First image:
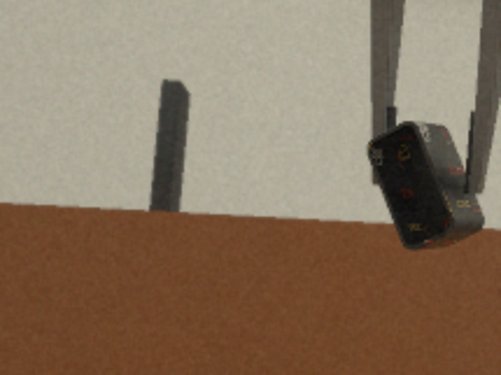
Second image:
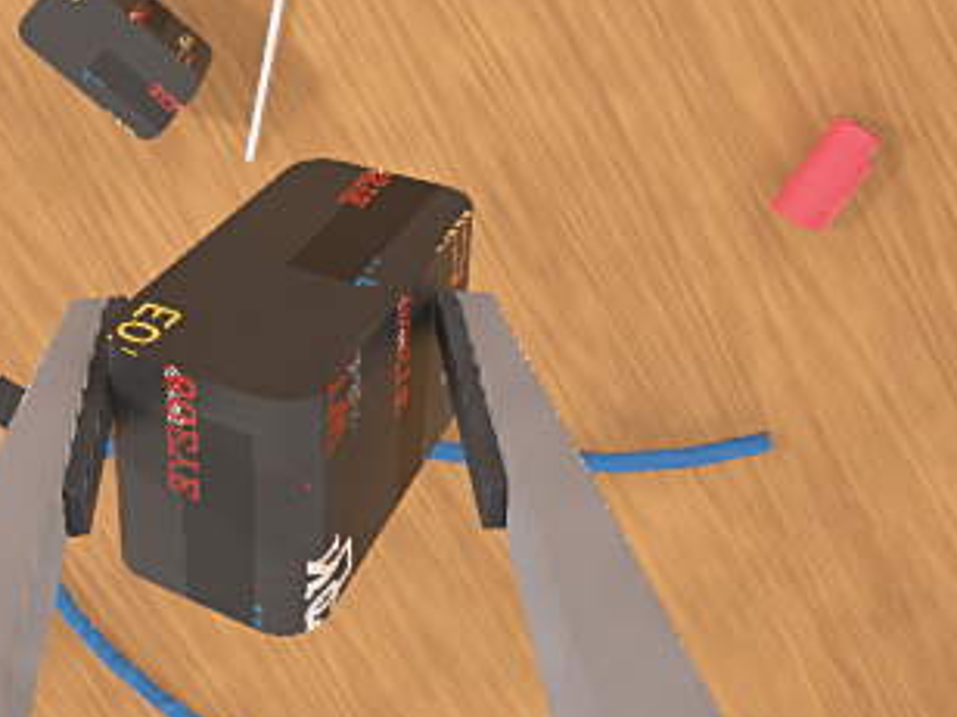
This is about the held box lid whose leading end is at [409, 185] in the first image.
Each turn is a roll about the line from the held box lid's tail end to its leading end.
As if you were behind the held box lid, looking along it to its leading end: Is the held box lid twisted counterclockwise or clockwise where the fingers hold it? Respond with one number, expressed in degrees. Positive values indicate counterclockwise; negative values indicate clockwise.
-29
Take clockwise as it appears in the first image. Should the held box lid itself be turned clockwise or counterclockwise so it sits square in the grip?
clockwise
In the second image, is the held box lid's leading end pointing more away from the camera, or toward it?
away
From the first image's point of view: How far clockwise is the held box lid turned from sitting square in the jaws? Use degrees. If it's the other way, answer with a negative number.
-29
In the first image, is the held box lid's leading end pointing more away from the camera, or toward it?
toward
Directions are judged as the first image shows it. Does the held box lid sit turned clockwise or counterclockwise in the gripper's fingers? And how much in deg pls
counterclockwise, 29°
